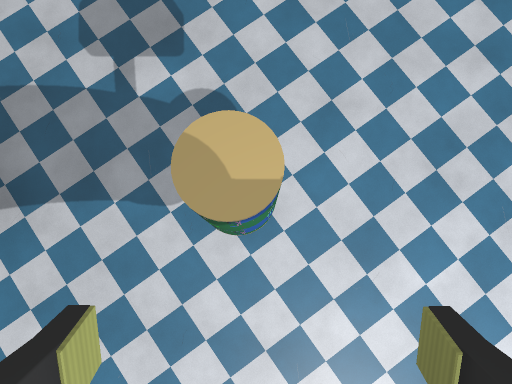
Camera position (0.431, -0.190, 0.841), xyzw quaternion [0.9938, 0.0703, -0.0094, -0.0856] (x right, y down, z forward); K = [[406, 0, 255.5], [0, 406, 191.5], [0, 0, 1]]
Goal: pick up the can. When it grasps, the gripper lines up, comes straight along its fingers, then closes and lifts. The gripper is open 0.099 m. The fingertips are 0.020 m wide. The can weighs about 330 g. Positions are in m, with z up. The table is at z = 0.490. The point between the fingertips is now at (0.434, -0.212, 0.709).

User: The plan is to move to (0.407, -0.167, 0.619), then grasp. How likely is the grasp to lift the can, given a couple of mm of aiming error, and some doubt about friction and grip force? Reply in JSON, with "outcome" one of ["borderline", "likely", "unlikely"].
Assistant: {"outcome": "unlikely"}
